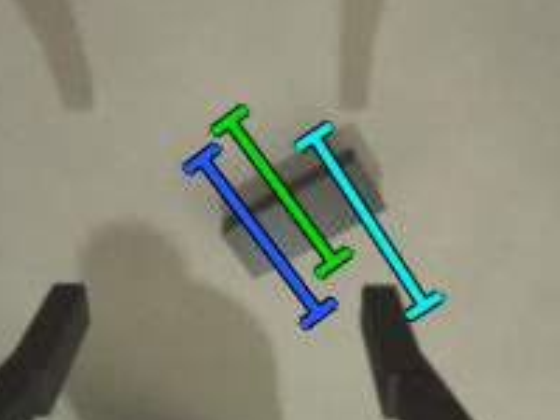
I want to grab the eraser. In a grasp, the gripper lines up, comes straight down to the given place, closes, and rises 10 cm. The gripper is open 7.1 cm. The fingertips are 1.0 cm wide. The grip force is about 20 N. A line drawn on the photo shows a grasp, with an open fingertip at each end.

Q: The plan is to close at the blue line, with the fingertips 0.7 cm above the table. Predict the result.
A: It's held firmly, and lifts cleanly.
